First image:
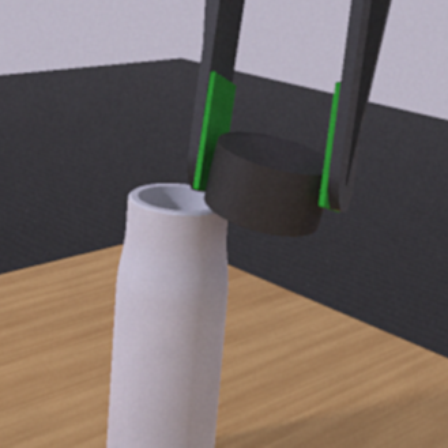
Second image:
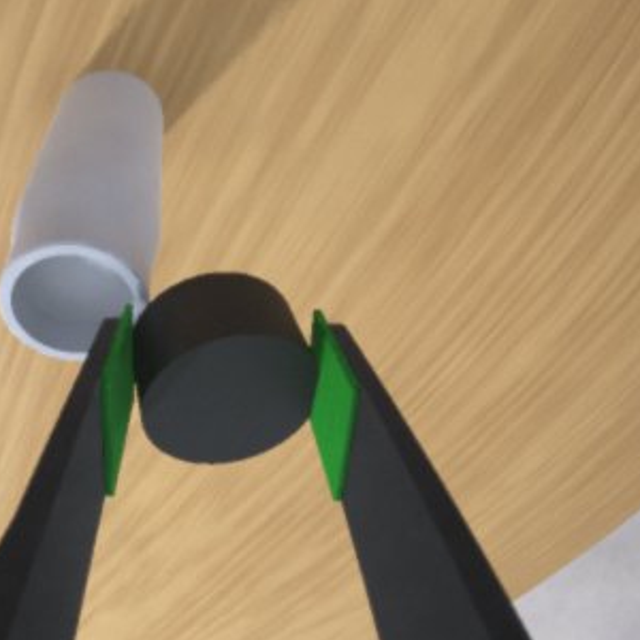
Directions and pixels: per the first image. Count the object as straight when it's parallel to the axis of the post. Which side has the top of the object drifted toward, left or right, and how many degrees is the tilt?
Right, 8.6°

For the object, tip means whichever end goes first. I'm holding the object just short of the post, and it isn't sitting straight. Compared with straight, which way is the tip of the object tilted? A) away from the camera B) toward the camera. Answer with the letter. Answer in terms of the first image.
A

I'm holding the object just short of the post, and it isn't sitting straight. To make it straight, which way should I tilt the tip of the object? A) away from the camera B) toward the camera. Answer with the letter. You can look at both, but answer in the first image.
B

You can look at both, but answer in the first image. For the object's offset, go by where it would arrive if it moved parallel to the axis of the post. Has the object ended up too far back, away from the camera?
No

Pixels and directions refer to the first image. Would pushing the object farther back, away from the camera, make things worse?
No

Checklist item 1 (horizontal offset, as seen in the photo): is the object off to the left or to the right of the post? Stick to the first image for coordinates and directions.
Right
